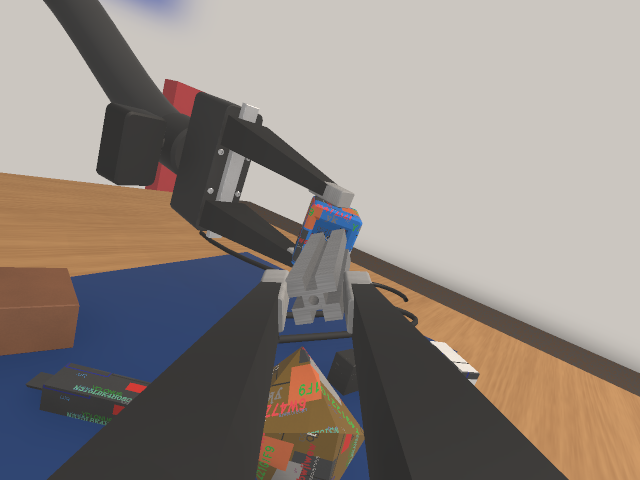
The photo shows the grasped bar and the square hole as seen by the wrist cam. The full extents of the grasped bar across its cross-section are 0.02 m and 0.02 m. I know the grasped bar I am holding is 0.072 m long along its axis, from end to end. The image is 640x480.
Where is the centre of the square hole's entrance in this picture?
(326, 241)
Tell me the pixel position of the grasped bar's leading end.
(331, 247)
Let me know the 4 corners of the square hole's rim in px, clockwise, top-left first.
(316, 220), (348, 231), (336, 261), (304, 250)
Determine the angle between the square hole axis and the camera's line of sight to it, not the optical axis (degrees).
18.1
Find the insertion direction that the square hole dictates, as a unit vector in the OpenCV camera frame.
[0.00, -0.32, 0.95]
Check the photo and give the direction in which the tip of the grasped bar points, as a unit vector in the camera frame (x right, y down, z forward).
[0.13, -0.29, 0.95]
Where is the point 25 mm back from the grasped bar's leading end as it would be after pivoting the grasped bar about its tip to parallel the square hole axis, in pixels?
(332, 262)
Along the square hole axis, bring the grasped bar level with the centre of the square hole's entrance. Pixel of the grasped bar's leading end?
(330, 241)
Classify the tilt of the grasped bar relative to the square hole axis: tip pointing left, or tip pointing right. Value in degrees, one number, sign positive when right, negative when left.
7.4
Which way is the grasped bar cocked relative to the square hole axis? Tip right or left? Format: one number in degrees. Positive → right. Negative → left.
7.4
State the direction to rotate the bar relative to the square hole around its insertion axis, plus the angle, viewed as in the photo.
clockwise, 32.6°
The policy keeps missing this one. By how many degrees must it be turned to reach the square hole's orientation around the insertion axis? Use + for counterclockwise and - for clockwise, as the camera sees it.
-32.6°
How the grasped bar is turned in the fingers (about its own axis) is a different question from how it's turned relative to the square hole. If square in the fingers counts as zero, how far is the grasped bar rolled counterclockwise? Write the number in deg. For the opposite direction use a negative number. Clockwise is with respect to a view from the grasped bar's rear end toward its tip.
13.3
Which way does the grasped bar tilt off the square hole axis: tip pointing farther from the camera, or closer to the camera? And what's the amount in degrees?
2.4° farther
